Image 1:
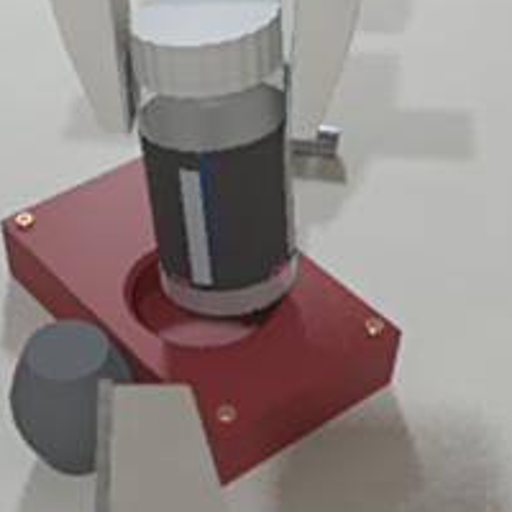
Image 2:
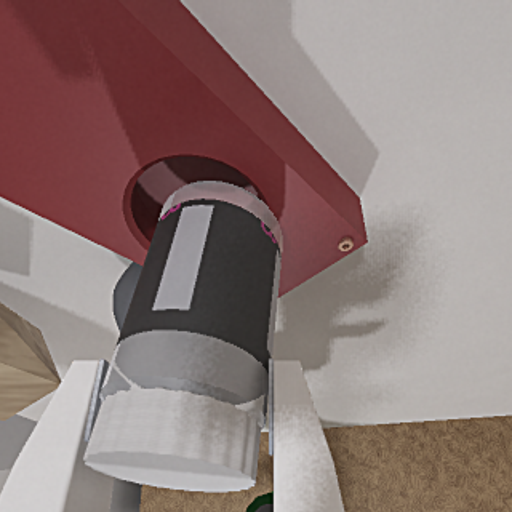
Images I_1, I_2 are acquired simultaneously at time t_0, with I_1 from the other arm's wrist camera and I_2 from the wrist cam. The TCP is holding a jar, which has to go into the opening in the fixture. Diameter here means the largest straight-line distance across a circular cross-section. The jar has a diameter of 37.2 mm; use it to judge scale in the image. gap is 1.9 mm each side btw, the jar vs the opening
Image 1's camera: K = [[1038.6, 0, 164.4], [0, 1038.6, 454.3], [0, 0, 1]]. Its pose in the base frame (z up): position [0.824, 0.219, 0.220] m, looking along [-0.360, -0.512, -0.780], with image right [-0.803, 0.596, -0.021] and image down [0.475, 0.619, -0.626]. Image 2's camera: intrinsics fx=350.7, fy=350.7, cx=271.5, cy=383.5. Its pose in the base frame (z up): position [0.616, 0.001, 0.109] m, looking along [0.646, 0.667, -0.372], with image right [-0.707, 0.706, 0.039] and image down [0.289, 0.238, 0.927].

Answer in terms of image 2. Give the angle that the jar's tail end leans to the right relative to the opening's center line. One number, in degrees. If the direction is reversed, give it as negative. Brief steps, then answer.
Leading end at (223, 235)
50 mm back along its center line: (193, 377)
If it were straight, that would be at (220, 385)
The difference has a component of 27.3 px to the left
At about 4.07 px/mm, that's 27.3 / 4.07 = 6.7 mm
Its tail end leans asin(6.7 / 50) = 8° that way, so its leading end points to the right
Answer: -8

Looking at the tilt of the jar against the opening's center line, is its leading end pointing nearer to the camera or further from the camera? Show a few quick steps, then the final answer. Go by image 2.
If it were straight, the jar would be seen about 45° from end-on
It's seen about 42° from end-on
Its tail end leans 45 - 42 = 3° nearer to the camera, so its leading end points further from the camera
Answer: Further

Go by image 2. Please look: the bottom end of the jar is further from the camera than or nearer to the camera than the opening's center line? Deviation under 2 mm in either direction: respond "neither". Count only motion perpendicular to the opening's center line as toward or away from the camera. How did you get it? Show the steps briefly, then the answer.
Image 2: leading end at (223, 235), opening at (199, 224)
Image 1: leading end at (229, 278), opening at (202, 289)
Let g be the gap along the axis, d the offset away from image 2's camera, and s the offset to the right in image 2
s ≈ 7.2 mm
In image 2 it looks 2.0 mm out along the axis: 0.7 g + 0.72 d - 0.03 s = 2.0
In image 1 it looks 2.9 mm out along the axis: 0.74 g - 0.64 d - 0.2 s = 2.9
Solving: g = 4.6 mm, d = -1.4 mm
Answer: neither
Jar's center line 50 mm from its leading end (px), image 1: (212, 109)
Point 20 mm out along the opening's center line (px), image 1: (203, 232)
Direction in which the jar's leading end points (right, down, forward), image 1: [0.12, 0.70, 0.70]
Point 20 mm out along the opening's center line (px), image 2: (197, 276)
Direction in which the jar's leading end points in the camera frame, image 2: [0.08, -0.89, 0.46]
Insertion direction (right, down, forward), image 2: [-0.04, -0.93, 0.37]
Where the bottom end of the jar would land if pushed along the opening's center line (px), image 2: (223, 223)
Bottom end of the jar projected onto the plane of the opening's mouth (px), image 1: (228, 291)
